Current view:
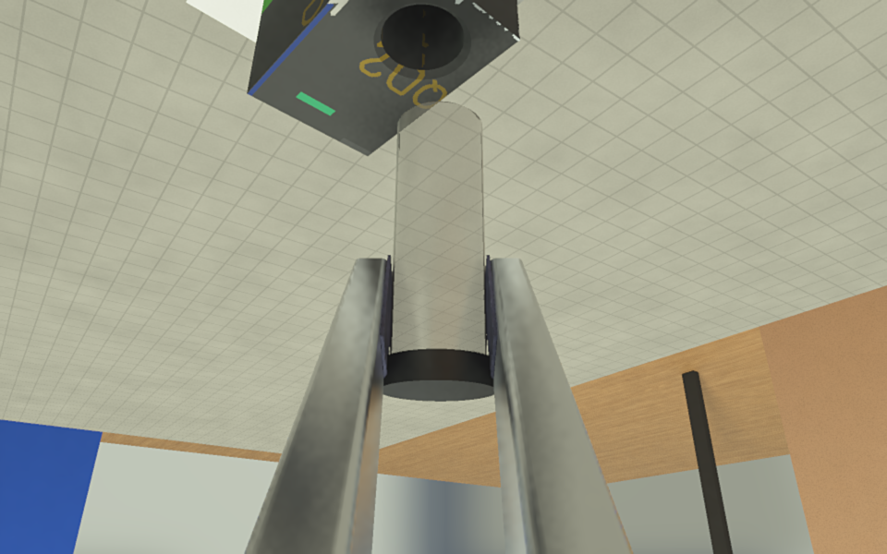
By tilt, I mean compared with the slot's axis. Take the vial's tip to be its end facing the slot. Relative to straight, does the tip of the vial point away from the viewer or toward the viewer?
toward
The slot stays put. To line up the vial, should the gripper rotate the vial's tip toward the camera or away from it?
Rotate the tip 6° away from the camera.
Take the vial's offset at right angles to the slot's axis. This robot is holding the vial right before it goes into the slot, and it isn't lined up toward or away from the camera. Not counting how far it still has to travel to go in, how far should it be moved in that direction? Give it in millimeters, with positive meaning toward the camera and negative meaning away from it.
-1.5 mm
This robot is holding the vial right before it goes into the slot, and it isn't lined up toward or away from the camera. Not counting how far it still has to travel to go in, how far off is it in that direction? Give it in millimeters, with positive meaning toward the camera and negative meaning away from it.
+1.5 mm
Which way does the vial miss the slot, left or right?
right
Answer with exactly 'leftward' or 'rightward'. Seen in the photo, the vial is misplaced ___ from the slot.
rightward
